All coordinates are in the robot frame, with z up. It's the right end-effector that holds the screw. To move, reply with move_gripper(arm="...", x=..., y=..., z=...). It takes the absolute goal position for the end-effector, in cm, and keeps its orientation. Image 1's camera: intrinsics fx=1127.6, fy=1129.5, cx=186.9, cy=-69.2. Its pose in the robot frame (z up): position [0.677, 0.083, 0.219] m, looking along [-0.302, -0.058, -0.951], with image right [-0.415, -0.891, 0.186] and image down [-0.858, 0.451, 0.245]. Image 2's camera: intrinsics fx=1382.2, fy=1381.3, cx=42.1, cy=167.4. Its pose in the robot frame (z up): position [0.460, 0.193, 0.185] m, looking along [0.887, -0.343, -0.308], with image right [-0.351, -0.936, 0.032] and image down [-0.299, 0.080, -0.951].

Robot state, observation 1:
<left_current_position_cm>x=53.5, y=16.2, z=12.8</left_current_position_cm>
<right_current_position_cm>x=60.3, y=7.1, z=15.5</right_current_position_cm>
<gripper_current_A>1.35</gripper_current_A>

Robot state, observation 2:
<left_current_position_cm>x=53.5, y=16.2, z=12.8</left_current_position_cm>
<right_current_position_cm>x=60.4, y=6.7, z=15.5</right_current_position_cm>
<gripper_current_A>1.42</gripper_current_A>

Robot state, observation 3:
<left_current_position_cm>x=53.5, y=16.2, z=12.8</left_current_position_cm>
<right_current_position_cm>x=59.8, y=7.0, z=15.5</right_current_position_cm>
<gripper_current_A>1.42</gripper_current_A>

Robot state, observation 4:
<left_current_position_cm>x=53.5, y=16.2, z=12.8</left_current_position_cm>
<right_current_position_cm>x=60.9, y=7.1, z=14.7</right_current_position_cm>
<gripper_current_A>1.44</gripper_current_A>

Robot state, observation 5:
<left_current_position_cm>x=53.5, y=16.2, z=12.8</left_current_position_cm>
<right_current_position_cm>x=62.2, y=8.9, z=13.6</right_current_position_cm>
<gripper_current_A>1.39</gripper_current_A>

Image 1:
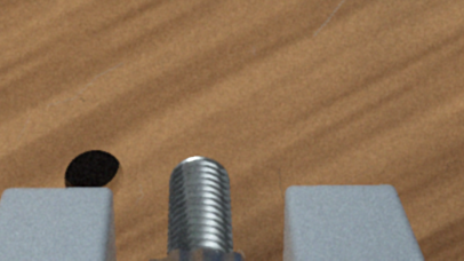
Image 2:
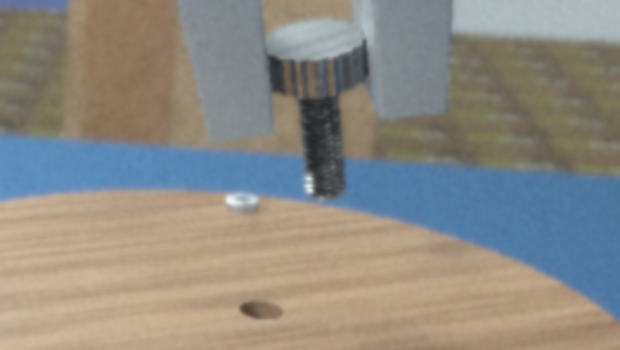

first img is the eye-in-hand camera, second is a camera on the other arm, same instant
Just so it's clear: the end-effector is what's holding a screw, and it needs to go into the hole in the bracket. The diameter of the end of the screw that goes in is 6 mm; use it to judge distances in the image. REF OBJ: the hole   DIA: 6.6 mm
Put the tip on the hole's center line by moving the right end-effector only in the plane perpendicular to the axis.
move_gripper(arm="right", x=61.9, y=10.0, z=13.6)

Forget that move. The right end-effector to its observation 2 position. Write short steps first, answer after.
Now at x=62.2, y=8.9, z=13.6
Move by x=-1.8, y=-2.2, z=1.9
x: 62.2 - 1.8 = 60.4
y: 8.9 - 2.2 = 6.7
z: 13.6 + 1.9 = 15.5
=> move_gripper(arm="right", x=60.4, y=6.7, z=15.5)
